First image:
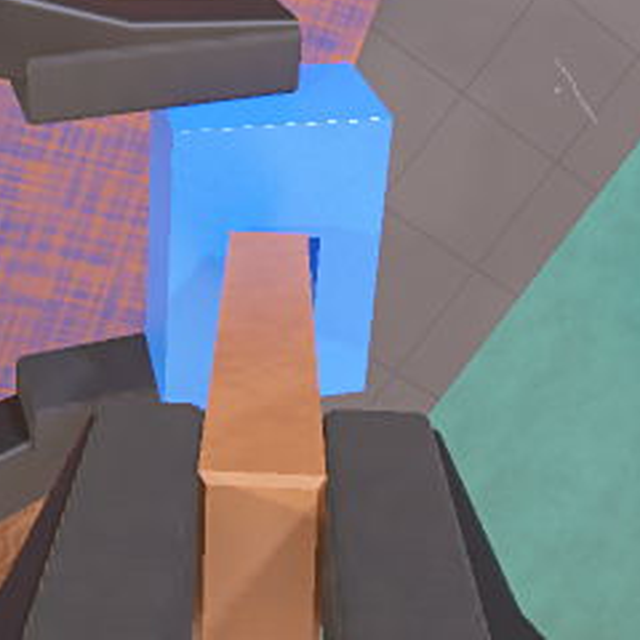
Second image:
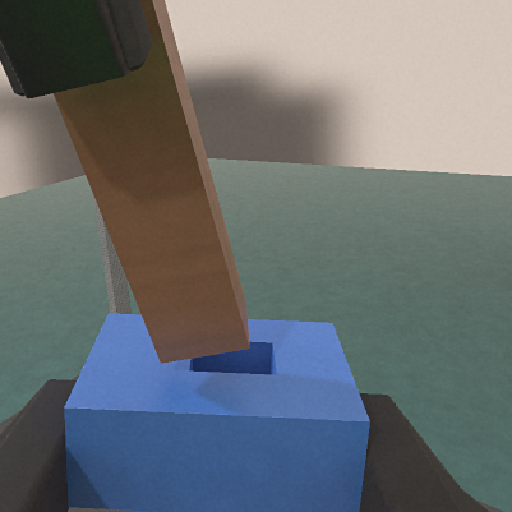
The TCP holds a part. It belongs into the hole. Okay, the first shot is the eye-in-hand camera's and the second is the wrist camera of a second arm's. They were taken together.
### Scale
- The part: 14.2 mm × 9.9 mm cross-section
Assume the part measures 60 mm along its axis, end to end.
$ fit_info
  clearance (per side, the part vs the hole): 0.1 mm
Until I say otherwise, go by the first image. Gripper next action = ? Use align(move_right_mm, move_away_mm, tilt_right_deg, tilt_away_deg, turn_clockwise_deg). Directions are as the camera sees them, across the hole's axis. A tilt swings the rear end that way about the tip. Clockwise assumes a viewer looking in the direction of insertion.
align(1.7, 5.7, 8, 20, 0)
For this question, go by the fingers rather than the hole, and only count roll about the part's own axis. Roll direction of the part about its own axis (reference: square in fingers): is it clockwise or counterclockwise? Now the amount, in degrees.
0°
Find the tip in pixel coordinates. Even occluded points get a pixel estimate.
(267,284)
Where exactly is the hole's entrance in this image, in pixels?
(281,285)
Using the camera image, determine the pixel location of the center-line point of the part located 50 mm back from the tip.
(261,496)
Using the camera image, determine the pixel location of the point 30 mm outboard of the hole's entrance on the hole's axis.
(349,444)
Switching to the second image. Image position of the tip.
(206,336)
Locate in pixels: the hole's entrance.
(232,356)
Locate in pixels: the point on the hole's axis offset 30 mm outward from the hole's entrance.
(240,187)
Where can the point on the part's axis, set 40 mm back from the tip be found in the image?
(132,111)
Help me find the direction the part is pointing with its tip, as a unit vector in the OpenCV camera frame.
[0.23, 0.85, 0.48]
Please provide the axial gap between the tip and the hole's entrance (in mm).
5.7 mm
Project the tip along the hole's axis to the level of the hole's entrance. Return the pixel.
(205,367)
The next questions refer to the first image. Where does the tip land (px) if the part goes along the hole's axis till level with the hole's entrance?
(256,258)
